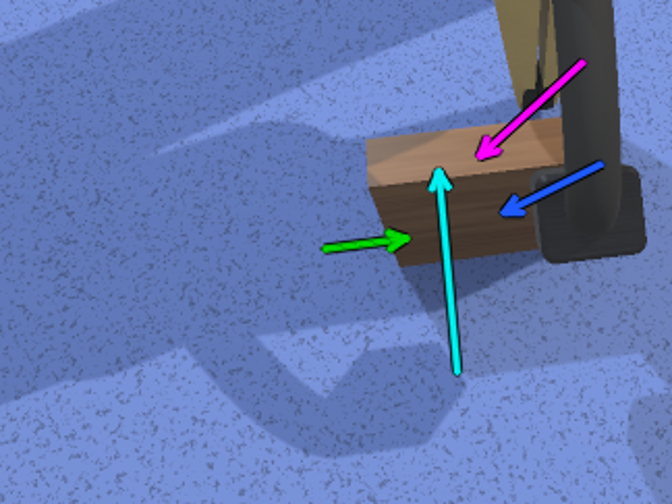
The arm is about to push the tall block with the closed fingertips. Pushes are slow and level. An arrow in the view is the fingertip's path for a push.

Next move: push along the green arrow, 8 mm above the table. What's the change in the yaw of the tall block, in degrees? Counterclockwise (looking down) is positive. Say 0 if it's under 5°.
0
